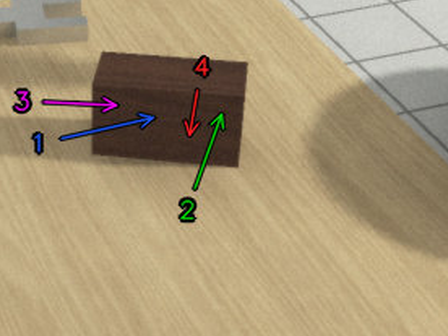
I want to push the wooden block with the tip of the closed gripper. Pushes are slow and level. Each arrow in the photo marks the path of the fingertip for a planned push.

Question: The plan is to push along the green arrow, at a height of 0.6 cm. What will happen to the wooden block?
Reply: It slides, and turns counterclockwise by about 55° (seen from above).
